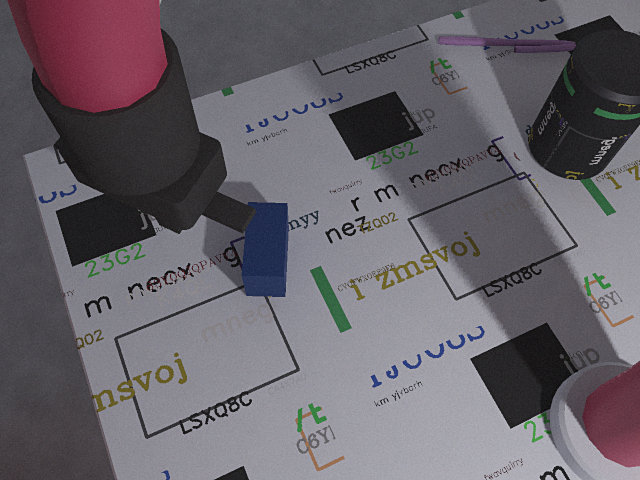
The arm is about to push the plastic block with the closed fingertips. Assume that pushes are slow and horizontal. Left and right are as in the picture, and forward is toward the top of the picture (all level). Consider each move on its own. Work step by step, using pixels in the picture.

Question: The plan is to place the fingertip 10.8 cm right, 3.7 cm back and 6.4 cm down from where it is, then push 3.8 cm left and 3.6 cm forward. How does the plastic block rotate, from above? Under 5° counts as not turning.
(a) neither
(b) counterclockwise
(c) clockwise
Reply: Center of mass: (266, 249)
Path: (323, 307) to (275, 264)
Looking along the push, its line passes 0.1 cm left of the center of mass.
The fingertip meets that side 42° from head-on, so it slides along it, and the force ends up left of the center of mass.
That turns it clockwise.
Answer: c

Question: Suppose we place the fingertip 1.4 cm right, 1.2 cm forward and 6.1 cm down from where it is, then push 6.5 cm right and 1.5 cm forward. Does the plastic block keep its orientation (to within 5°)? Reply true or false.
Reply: Center of mass: (266, 249)
Path: (207, 247) to (288, 232)
Looking along the push, its line passes 1.7 cm left of the center of mass.
Pushing on the left turns it clockwise.
Answer: false

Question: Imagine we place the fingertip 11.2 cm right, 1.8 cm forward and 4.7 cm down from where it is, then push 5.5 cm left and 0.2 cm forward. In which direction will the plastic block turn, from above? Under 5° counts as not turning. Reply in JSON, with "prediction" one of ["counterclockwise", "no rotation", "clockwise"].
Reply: Center of mass: (266, 249)
Path: (328, 234) to (258, 231)
Looking along the push, its line passes 1.3 cm right of the center of mass.
Pushing on the right turns it counterclockwise.
Answer: {"prediction": "counterclockwise"}

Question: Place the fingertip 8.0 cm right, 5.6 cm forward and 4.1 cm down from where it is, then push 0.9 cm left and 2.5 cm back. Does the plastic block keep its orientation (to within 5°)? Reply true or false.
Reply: Center of mass: (266, 249)
Path: (289, 188) to (277, 215)
The line of the push goes through the center of mass.
That leaves almost no lever to turn it.
Answer: true
